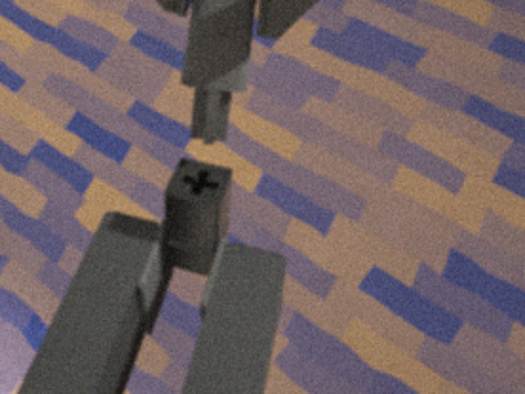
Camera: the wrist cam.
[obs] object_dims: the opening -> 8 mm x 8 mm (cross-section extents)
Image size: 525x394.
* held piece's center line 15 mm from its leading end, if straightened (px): (209, 79)

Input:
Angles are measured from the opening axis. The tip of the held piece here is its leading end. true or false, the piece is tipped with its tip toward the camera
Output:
true

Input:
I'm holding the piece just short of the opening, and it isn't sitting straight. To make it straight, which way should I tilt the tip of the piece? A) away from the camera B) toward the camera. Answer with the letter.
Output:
A
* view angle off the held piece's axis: 68.1 deg
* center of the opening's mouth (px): (199, 180)
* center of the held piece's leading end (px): (207, 137)

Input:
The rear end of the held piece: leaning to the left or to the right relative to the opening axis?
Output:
right

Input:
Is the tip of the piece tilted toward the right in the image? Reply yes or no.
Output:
no
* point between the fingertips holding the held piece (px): (226, 9)

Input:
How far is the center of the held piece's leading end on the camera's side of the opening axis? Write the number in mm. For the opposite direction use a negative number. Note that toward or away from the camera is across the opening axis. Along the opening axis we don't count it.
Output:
-4.8

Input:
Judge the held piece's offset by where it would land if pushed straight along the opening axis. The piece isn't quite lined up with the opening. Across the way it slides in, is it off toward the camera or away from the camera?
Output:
away

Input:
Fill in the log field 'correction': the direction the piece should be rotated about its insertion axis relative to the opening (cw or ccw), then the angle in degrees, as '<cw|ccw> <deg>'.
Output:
cw 17.8

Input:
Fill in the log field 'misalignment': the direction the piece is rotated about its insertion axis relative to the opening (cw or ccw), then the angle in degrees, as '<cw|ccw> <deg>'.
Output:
ccw 17.8
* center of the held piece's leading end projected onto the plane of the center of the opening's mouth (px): (206, 166)
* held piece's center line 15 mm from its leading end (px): (215, 70)
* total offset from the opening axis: 5.0 mm
